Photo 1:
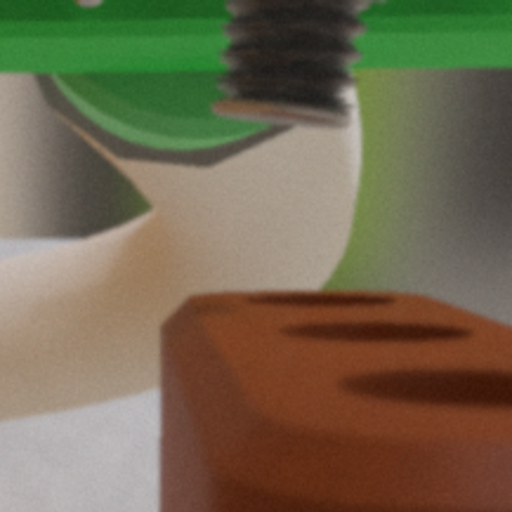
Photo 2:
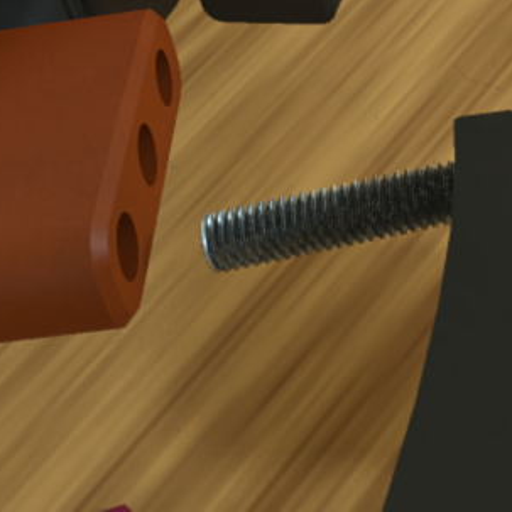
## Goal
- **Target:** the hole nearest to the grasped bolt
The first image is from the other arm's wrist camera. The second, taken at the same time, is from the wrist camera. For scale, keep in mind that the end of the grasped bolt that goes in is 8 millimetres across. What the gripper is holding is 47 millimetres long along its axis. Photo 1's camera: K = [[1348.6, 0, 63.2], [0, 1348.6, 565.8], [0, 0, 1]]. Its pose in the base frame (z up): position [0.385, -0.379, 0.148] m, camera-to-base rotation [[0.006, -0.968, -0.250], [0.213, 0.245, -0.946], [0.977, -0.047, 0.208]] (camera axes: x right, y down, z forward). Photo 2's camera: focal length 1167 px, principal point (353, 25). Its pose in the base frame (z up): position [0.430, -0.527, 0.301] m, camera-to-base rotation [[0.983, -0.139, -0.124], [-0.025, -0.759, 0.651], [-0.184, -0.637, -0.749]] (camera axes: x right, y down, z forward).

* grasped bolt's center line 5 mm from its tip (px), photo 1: (294, 23)
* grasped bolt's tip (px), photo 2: (210, 243)
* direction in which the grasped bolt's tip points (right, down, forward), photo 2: [-0.96, 0.23, 0.16]

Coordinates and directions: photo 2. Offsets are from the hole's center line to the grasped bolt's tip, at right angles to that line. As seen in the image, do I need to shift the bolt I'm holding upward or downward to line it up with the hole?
upward

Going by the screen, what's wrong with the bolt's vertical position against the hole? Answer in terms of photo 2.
It's low
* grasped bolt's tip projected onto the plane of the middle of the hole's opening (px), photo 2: (135, 253)

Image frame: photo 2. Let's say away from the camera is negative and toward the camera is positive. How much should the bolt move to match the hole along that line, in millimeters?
+3.0 mm
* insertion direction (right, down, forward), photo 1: [0.01, 0.96, 0.27]
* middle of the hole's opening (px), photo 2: (127, 246)
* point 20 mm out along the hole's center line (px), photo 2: (284, 226)
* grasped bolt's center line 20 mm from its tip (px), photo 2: (362, 211)
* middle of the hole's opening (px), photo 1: (318, 299)
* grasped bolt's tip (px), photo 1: (280, 120)
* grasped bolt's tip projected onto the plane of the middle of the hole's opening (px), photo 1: (274, 302)
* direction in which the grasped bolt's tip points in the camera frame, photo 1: [-0.11, 0.96, 0.27]

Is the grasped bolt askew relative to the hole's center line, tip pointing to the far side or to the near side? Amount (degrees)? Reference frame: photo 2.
4.7 deg to the far side

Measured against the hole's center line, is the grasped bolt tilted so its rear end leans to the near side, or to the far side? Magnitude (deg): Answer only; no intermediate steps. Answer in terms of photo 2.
4.7 deg to the near side
